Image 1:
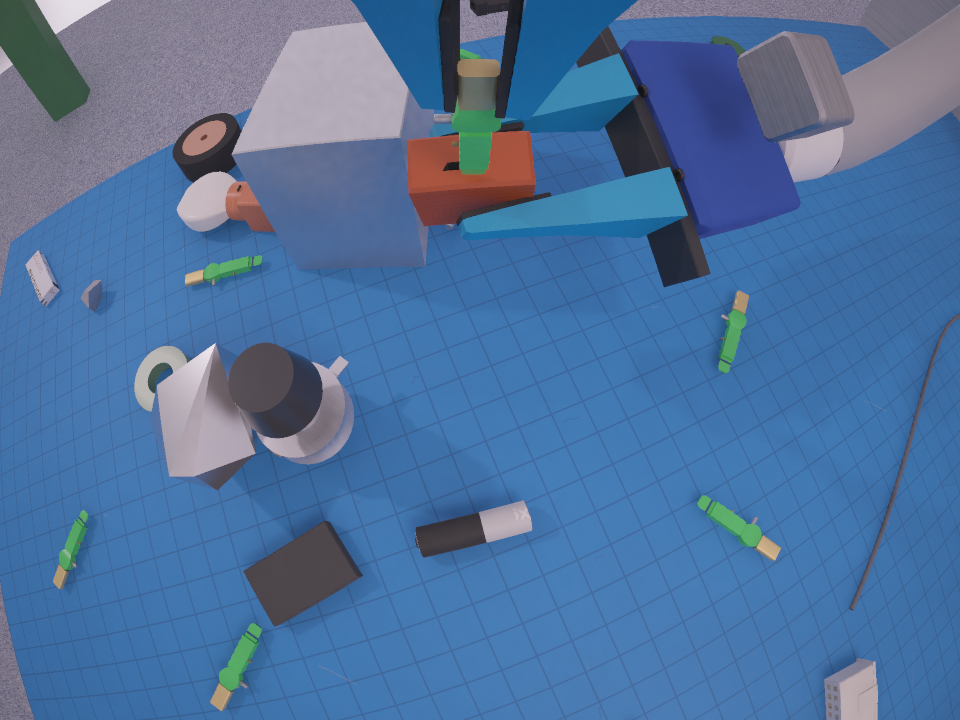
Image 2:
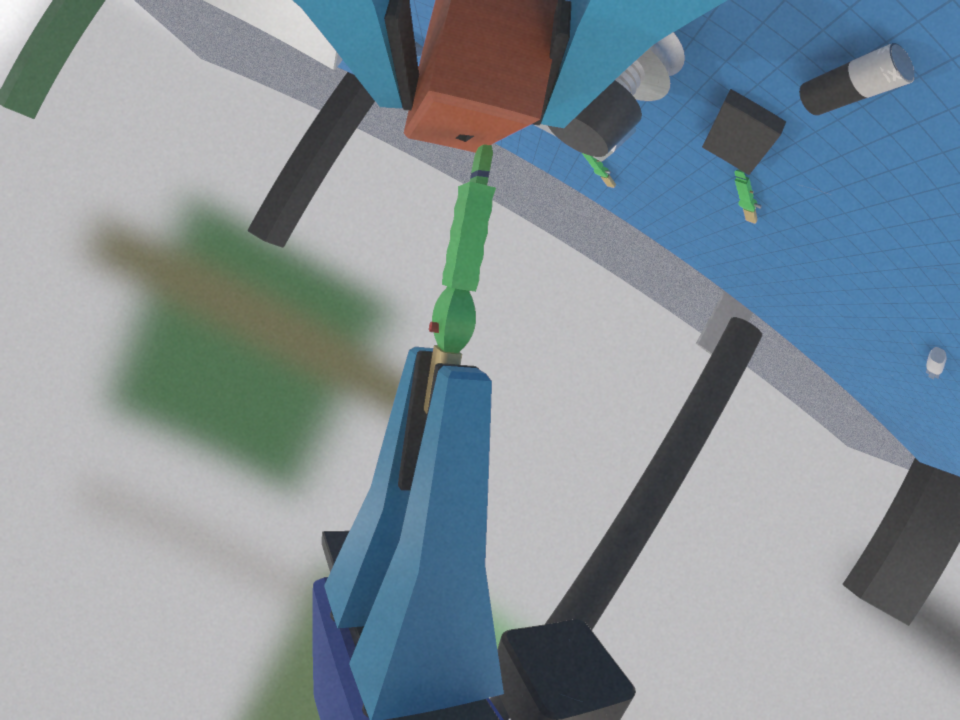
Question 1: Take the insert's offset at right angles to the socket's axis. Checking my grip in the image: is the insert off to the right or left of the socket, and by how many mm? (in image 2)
Right, 4 mm
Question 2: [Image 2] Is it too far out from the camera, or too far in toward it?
Too far in toward the camera, 4 mm.
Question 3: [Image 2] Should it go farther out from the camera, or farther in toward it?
Farther out from the camera, 4 mm.
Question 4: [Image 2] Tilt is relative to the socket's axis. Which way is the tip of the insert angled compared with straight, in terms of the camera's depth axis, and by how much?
Away from the camera, 3°
